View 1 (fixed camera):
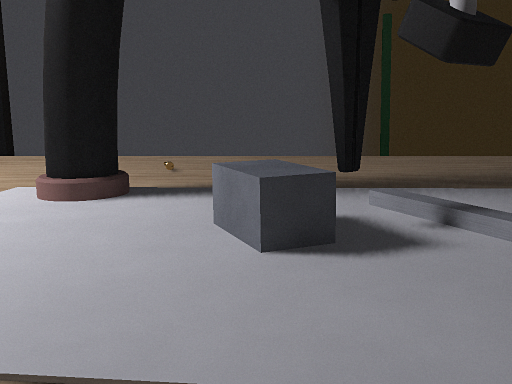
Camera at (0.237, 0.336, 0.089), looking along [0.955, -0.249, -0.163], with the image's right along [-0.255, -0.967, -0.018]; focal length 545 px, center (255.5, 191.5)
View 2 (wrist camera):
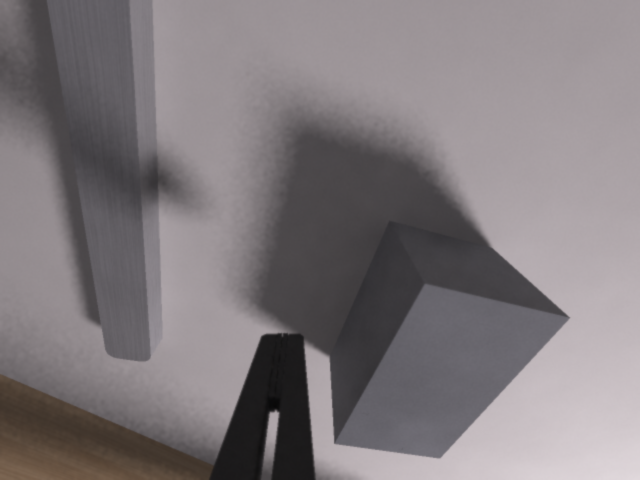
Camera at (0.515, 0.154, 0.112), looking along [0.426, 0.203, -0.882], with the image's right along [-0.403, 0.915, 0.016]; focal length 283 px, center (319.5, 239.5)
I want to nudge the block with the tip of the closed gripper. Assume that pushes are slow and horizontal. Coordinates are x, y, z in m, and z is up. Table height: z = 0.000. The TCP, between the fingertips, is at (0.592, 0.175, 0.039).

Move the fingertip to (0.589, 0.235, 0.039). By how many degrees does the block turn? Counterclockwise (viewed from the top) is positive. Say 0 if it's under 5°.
0
